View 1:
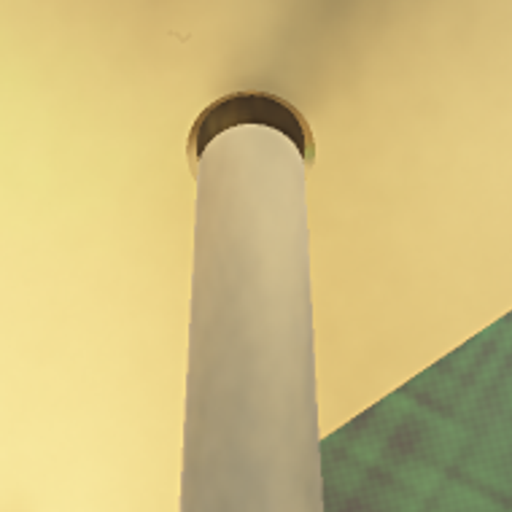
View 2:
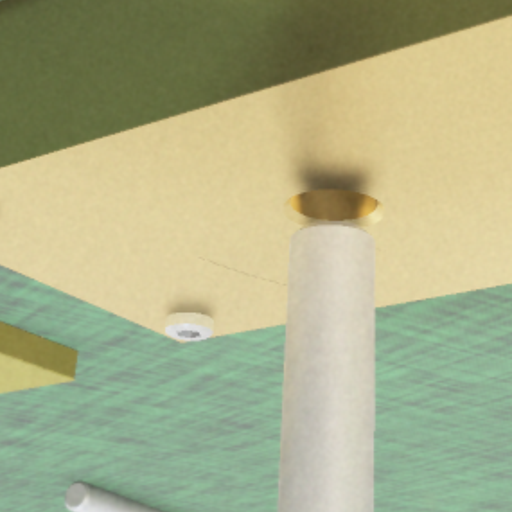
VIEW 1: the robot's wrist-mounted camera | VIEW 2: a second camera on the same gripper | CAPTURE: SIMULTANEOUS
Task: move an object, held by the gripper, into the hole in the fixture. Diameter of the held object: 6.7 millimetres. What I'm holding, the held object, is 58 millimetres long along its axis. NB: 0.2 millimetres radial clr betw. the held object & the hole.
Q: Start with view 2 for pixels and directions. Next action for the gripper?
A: It's lined up and straight, so push it straight in.

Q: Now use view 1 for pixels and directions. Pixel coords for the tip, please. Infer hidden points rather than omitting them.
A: [251, 168]

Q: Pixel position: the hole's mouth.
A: [250, 150]

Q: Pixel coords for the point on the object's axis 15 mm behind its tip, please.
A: [251, 317]

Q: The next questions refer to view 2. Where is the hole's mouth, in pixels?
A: [333, 210]

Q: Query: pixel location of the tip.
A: [332, 234]

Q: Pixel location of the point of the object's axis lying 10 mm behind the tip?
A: [329, 360]

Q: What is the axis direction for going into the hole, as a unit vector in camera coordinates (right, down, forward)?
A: [0.03, -0.85, 0.52]

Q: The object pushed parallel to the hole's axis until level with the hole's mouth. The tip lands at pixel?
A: [333, 210]

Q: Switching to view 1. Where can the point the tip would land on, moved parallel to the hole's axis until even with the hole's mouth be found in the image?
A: [251, 151]

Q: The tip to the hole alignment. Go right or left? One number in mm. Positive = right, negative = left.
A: 0.0
